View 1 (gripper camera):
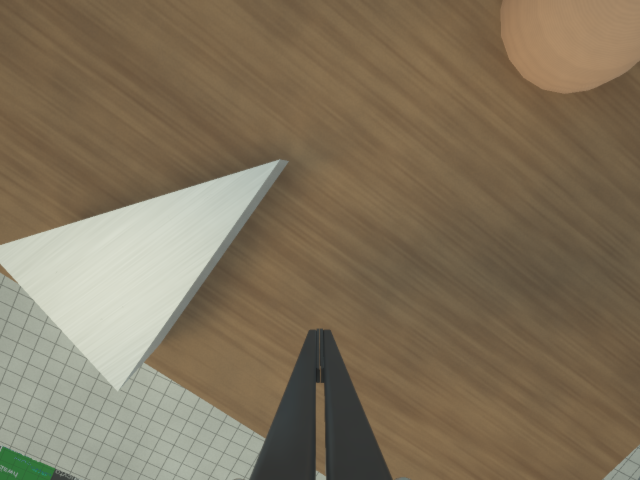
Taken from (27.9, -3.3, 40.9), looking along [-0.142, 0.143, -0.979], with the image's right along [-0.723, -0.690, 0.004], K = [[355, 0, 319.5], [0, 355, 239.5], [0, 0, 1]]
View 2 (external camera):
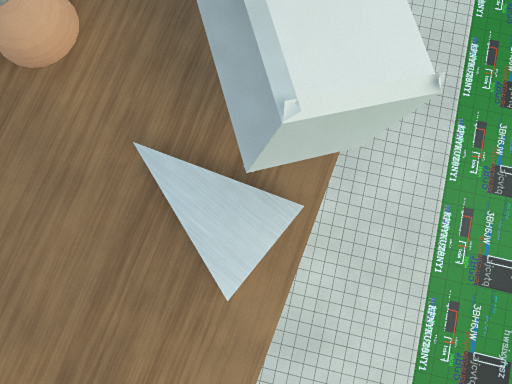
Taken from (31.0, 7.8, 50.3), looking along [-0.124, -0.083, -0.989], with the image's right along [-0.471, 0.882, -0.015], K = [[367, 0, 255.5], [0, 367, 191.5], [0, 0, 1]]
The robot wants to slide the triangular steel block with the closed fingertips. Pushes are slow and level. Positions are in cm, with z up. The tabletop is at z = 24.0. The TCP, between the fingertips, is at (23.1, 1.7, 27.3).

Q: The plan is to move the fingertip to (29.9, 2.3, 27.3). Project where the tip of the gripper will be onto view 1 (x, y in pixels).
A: (181, 235)

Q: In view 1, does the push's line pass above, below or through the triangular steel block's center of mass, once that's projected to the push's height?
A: Above it

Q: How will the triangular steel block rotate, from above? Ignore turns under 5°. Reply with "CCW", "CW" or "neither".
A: CCW

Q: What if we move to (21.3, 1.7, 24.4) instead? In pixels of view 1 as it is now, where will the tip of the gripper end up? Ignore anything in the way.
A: (345, 331)

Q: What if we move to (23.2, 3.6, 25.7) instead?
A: (289, 346)
